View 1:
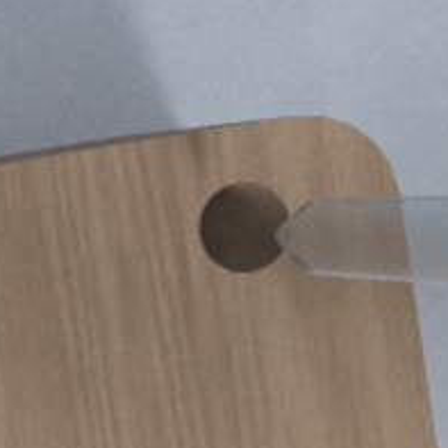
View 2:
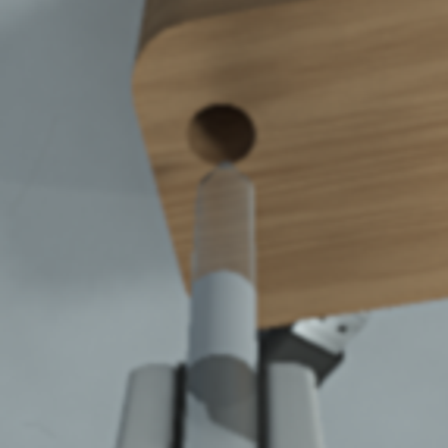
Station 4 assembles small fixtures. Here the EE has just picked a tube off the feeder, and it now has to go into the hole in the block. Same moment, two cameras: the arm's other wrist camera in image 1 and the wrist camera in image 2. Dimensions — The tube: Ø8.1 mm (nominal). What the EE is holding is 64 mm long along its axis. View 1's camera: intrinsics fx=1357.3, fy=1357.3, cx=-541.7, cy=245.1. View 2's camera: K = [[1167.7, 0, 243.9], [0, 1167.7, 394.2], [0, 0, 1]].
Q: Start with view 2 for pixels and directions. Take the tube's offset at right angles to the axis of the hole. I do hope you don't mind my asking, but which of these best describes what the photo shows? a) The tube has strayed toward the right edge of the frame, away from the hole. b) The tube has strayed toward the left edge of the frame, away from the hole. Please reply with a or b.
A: a
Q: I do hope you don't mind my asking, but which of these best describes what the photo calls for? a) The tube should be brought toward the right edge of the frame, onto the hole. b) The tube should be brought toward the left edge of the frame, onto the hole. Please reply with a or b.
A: b
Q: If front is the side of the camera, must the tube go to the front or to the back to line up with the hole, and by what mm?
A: To the front, 0.7 mm.
